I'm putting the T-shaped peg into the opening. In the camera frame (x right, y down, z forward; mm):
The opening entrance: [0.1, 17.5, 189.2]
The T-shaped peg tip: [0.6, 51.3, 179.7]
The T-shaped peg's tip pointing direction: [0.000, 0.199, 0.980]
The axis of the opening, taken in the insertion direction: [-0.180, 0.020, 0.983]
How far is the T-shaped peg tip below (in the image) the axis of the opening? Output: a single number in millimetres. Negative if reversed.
34
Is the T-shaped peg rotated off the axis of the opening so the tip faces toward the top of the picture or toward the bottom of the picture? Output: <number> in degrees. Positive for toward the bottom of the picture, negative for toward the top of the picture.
10
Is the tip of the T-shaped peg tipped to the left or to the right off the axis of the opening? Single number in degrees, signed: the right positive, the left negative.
10
